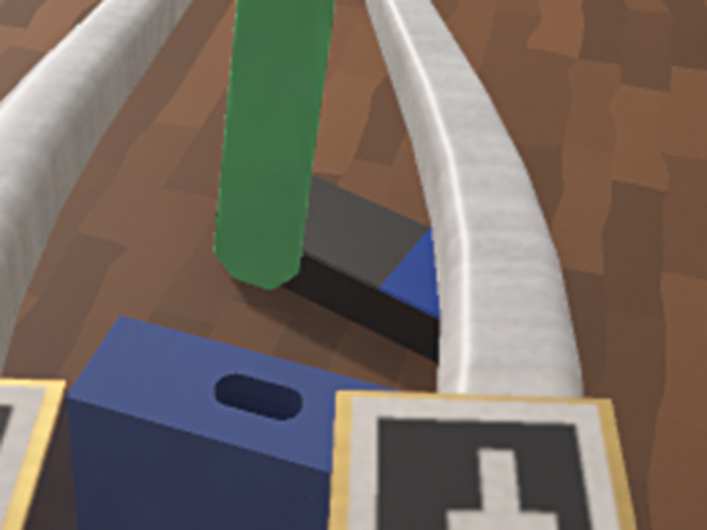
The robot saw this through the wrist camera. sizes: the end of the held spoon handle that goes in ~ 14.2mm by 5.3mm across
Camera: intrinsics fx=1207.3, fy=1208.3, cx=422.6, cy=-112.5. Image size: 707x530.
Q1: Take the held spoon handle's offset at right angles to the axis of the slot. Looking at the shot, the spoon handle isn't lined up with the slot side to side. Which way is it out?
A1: Left
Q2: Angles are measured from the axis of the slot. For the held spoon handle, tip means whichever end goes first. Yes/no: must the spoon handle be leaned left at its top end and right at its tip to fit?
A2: yes
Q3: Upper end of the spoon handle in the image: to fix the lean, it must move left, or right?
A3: left
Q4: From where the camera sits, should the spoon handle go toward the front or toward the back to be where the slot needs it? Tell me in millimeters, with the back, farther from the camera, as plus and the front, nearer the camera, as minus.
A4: +2.5 mm
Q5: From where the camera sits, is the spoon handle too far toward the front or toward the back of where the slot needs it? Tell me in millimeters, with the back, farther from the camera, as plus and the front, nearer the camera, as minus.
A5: -2.5 mm
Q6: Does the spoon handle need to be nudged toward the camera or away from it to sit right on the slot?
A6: Away from it
